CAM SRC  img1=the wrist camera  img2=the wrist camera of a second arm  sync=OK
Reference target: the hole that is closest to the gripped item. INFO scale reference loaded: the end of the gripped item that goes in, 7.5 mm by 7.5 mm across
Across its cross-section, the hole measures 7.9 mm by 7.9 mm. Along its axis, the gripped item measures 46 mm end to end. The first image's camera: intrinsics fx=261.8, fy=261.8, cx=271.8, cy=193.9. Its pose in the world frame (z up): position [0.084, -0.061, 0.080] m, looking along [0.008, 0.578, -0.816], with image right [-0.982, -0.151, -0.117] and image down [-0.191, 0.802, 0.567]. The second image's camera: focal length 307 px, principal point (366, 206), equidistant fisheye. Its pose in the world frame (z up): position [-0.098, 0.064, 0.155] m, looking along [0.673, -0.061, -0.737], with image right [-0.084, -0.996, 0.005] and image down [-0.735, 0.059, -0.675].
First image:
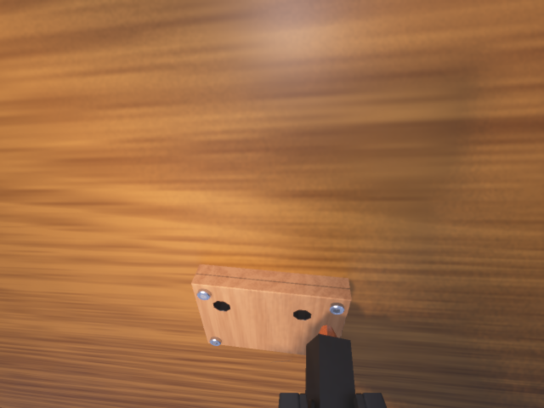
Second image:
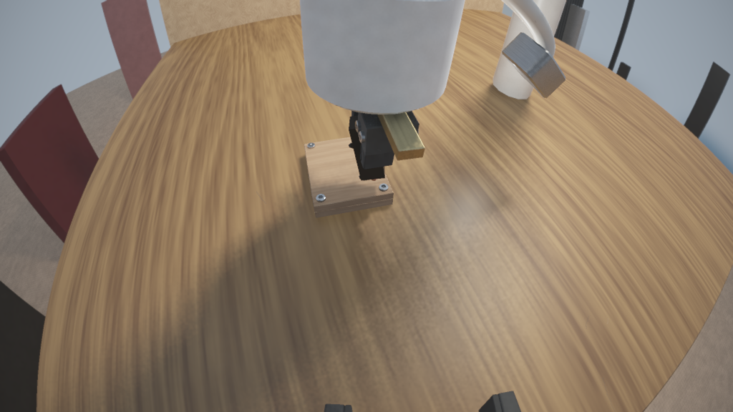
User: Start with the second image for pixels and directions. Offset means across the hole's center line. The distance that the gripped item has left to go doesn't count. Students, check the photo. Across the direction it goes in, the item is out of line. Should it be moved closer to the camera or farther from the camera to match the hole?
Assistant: Farther
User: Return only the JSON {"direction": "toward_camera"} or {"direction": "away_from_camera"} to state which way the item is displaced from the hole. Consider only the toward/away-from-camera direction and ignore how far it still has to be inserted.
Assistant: {"direction": "toward_camera"}
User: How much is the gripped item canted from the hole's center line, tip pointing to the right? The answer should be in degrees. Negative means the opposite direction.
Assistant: 9
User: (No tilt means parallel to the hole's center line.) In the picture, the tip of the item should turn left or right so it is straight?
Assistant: left
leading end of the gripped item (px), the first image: (326, 327)
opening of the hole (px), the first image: (302, 315)
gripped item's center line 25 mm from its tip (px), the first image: (329, 400)
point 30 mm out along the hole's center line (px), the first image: (300, 392)
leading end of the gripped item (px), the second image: (374, 178)
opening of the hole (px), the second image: (365, 176)
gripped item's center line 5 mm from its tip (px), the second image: (373, 173)
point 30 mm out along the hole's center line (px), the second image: (365, 141)
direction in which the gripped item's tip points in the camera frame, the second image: [0.16, 0.64, 0.76]
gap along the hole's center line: 6.4 mm
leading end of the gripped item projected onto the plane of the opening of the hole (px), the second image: (374, 185)
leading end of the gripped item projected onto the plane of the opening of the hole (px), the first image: (326, 313)
